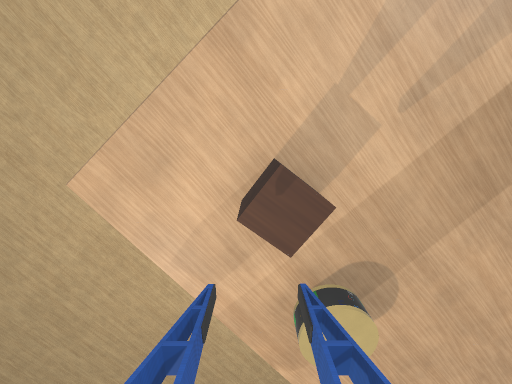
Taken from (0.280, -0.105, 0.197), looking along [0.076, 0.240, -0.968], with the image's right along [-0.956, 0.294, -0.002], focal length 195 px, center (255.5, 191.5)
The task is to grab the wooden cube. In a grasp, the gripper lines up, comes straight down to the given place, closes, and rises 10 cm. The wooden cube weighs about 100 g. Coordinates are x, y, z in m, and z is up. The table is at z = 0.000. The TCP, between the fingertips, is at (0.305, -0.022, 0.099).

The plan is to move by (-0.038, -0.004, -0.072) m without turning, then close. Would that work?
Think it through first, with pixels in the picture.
Open fingertips: (268, 220) and (320, 220)
Their height above the table: 0.027 m
Way in: a finger hits the wooden cube at (270, 229).
Answer: No

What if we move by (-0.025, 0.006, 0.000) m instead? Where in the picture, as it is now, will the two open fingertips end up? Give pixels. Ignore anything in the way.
(258, 289) and (340, 289)

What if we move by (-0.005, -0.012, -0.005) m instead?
(219, 266) and (299, 266)

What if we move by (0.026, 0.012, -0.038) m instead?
(199, 275) and (260, 275)

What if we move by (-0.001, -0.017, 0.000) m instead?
(208, 266) and (293, 266)

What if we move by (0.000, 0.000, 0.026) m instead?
(204, 332) and (309, 332)

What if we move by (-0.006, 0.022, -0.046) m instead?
(242, 270) and (299, 270)

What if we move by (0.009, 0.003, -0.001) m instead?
(204, 296) and (284, 296)

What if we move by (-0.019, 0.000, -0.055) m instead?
(248, 238) and (305, 238)
